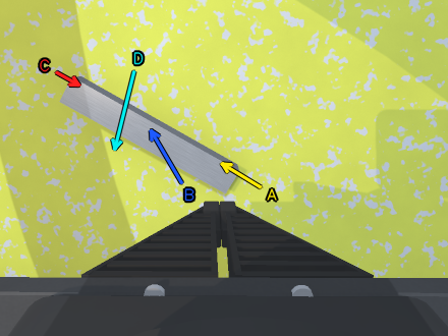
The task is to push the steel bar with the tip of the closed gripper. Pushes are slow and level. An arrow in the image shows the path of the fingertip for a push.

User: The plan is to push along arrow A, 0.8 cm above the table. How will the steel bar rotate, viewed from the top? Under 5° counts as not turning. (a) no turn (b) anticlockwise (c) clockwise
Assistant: a
